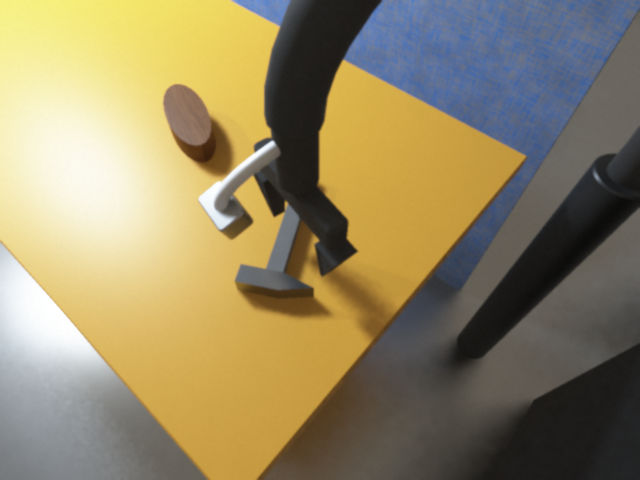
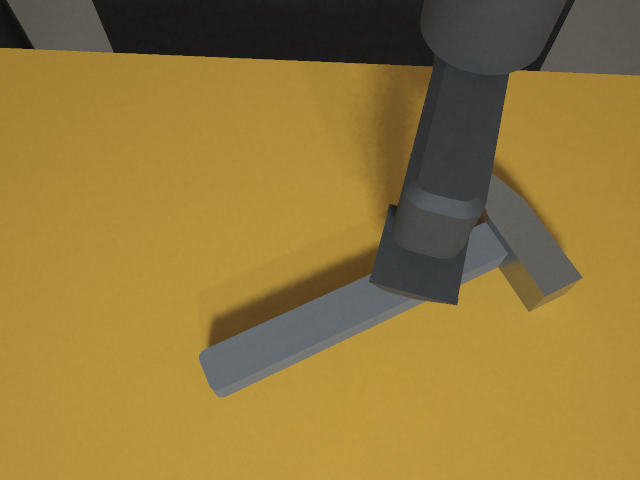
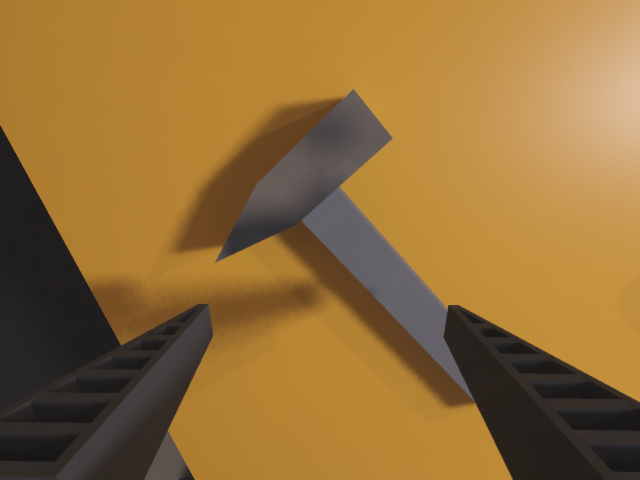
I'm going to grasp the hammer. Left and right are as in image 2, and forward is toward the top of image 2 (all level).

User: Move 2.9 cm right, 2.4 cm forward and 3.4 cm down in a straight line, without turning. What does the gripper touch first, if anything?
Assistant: The hammer
